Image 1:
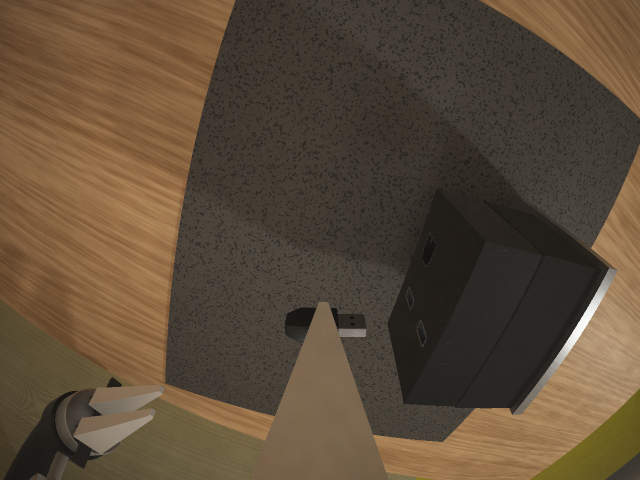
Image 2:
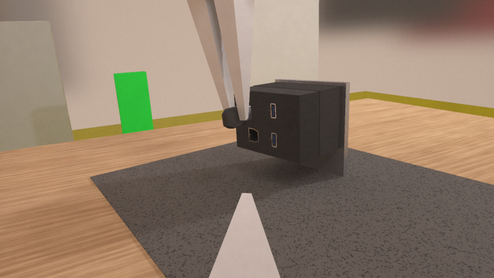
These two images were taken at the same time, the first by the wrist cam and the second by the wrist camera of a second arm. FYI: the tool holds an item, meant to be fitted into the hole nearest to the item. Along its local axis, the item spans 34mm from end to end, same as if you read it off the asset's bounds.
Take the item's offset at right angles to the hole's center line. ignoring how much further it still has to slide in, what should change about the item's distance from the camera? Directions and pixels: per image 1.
make it farther
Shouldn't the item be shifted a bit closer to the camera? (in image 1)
No
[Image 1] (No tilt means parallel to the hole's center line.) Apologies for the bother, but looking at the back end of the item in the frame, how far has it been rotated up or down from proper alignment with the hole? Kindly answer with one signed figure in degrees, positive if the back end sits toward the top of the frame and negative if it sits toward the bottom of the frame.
-9°
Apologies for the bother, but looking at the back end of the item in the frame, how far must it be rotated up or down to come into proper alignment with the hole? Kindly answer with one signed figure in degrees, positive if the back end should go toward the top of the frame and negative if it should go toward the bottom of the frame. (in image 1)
+9°
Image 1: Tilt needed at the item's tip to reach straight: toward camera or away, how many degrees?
Away, 7°
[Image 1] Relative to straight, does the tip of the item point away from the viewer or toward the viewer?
toward
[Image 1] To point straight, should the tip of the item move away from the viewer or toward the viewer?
away
